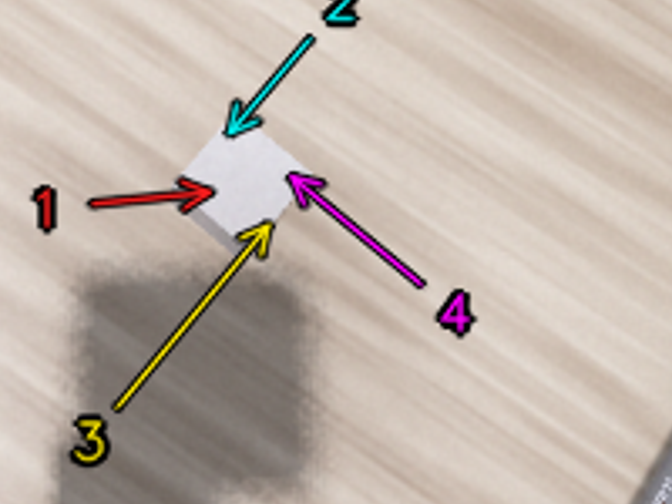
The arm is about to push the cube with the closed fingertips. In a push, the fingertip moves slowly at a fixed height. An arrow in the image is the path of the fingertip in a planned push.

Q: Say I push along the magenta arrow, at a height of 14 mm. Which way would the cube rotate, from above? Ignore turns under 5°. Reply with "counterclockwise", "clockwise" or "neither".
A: counterclockwise
